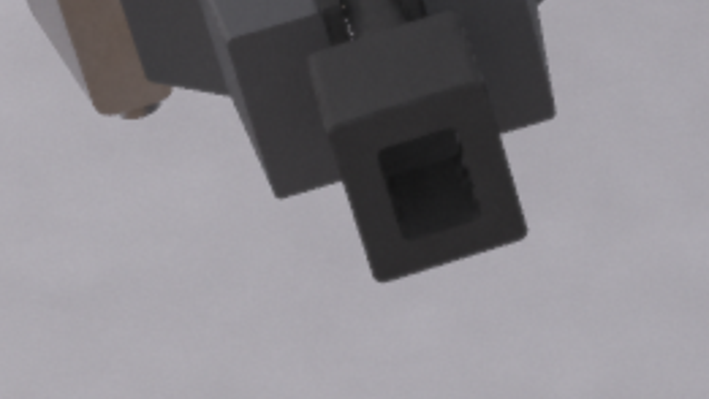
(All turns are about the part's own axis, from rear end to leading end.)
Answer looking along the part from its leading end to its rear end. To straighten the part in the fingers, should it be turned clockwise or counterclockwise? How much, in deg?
Clockwise, 1°
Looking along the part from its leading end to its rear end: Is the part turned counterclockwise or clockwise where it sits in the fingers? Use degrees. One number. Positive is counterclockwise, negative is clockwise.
+1
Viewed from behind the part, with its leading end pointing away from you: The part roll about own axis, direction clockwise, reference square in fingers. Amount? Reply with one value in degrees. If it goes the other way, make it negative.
+1
